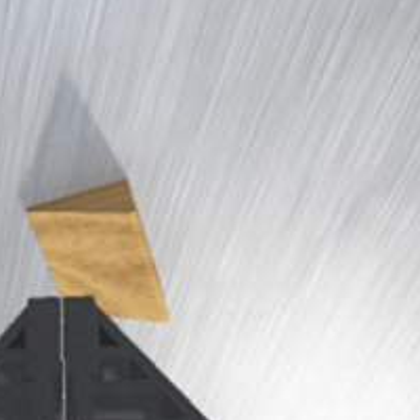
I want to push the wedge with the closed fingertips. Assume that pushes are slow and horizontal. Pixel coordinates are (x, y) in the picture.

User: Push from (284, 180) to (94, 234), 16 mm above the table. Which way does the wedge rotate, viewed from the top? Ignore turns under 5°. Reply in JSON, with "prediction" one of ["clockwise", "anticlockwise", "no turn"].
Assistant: {"prediction": "anticlockwise"}
